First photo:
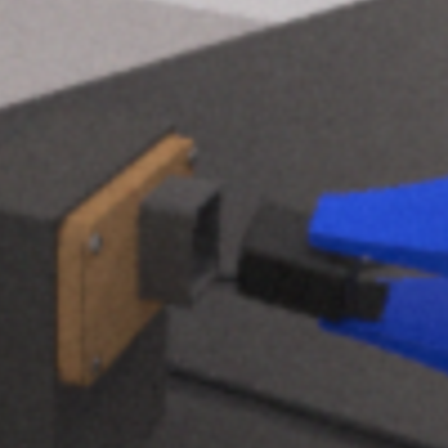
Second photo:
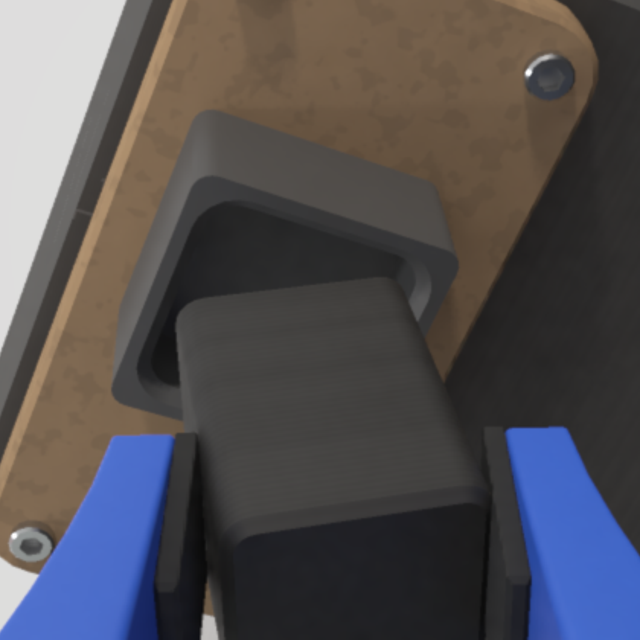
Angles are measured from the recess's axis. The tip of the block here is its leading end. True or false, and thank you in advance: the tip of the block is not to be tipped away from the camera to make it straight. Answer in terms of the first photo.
False
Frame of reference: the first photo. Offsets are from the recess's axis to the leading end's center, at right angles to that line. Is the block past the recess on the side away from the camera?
Yes
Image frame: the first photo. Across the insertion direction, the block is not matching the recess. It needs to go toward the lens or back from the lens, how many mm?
Toward the lens, 1.8 mm.
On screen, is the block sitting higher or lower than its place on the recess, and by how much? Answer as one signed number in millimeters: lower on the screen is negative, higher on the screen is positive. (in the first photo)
+1.2 mm
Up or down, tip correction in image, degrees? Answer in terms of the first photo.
Down 7.1°
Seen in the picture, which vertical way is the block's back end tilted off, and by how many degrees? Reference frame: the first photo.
Down, 7.1°
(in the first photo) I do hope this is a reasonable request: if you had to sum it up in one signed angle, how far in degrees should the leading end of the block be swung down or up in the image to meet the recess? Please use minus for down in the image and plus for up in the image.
-7.1°
